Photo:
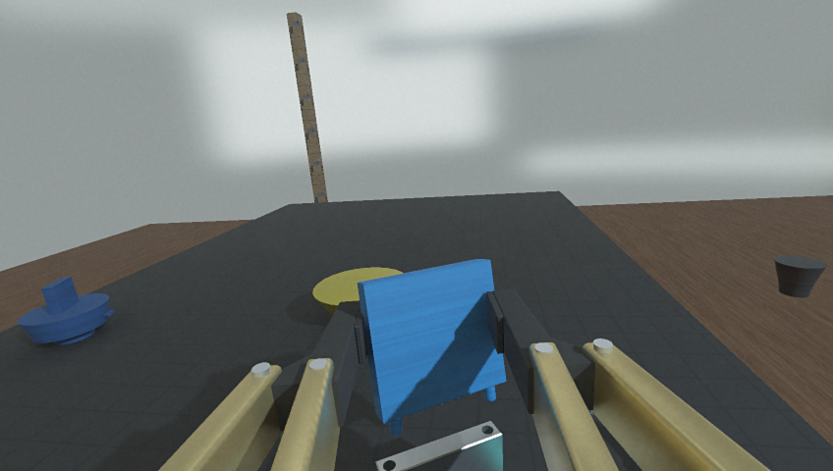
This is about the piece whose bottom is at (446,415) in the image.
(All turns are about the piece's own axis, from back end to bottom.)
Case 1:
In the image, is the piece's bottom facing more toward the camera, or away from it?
away
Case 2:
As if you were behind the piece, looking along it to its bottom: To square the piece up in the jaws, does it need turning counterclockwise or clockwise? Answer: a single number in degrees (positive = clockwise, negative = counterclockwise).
+24
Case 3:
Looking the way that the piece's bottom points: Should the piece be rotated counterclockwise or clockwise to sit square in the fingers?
clockwise
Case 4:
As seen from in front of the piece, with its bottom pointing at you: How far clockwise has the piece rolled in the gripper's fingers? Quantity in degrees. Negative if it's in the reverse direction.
+24
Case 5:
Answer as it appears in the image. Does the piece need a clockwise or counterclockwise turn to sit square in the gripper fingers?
clockwise
